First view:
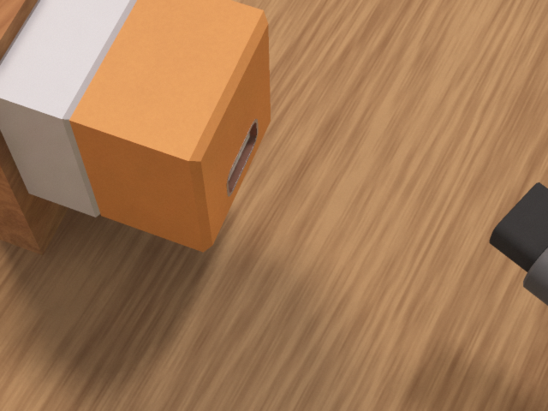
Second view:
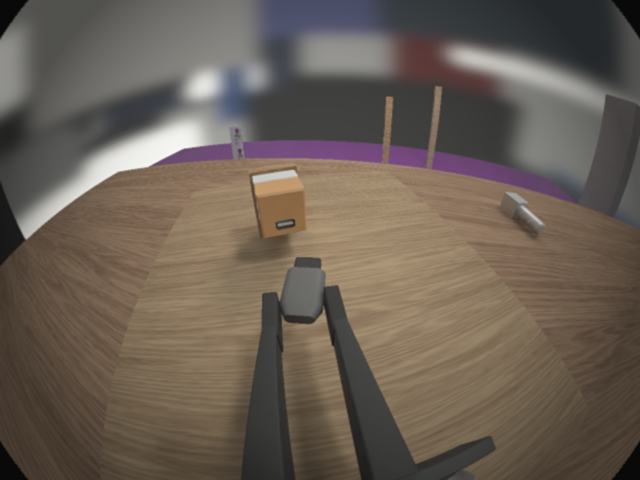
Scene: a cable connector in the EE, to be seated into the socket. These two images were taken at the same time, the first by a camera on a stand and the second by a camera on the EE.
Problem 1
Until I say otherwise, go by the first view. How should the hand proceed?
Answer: Tilt the cable connector's back end 19 degrees toward the top of the picture and 11 degrees to the far side, pivoting on its leading end. Move the cable connector 6.4 mm toward the bottom of the picture and 4.3 mm to the far side. Then slide it straight in.
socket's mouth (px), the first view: (242, 157)
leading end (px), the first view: (513, 212)
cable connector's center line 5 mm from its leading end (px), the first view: (535, 228)
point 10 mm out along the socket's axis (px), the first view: (290, 173)
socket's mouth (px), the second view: (285, 224)
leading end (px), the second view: (308, 261)
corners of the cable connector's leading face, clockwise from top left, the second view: (295, 256), (321, 257), (321, 267), (296, 266)
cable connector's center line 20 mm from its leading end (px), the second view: (303, 289)
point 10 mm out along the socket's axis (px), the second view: (288, 231)
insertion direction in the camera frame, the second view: [-0.30, -0.56, 0.77]
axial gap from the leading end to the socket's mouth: 51.8 mm
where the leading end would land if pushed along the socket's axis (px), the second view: (289, 215)
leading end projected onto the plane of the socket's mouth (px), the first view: (248, 124)
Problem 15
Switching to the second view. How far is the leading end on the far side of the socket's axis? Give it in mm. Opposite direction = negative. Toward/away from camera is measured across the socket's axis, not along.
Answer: -5.9
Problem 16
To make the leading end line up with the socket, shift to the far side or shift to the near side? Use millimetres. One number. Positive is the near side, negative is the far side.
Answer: -5.9
